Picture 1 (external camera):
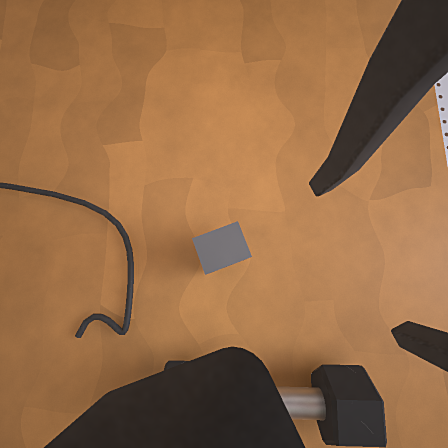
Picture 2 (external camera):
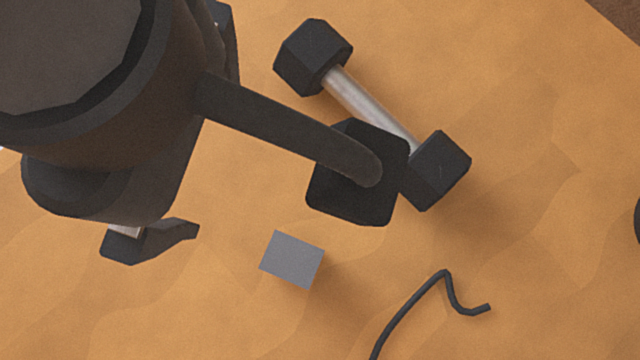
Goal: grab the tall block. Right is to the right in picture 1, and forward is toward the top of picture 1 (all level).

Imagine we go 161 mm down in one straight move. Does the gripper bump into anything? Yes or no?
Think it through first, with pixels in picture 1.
Path of the gripper's tip: (360, 256) to (287, 262)
Height above the table: 147 mm to -14 mm
After 148 mm, a finger hits the table at (269, 232).
Answer: Yes
